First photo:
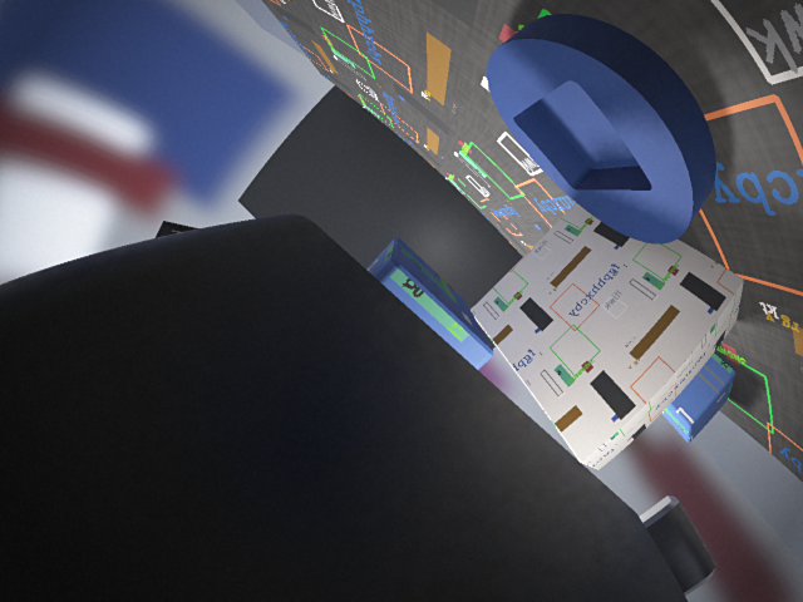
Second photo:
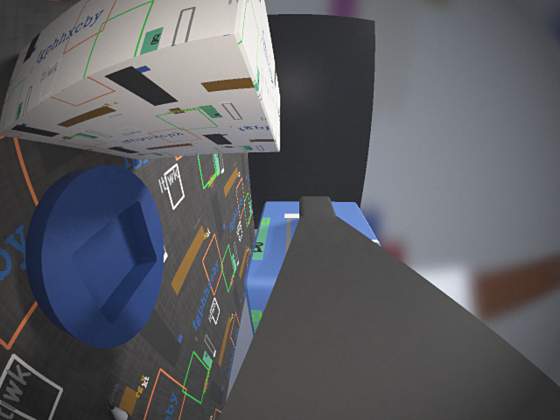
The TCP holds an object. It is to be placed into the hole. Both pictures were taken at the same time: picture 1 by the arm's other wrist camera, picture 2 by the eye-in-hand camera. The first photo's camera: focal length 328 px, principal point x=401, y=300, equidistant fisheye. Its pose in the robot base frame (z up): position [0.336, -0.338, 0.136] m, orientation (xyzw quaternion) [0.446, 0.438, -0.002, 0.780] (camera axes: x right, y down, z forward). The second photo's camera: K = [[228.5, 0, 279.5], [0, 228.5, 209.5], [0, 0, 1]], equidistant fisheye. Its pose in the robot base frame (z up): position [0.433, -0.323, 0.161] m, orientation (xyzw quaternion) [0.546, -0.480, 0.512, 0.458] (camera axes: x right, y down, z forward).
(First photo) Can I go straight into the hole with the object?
Yes. It's lined up and straight, so slide it straight in.
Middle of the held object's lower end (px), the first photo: x=438, y=284
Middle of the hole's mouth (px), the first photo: x=574, y=146
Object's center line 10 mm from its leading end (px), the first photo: x=418, y=304
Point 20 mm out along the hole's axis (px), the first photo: x=540, y=181
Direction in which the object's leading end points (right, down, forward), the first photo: [0.68, -0.69, -0.22]
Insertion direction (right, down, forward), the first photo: [0.69, -0.69, -0.22]
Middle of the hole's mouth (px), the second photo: x=122, y=259
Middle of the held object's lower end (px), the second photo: x=260, y=272
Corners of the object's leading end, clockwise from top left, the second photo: x=264, y=202, x=268, y=267, x=256, y=353, x=243, y=281
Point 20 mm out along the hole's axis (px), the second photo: x=152, y=263
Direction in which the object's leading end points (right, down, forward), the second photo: [-1.00, 0.00, 0.05]
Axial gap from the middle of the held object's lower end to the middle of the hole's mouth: 71.6 mm
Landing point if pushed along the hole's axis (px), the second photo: x=122, y=259
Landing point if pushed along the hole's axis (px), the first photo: x=574, y=146
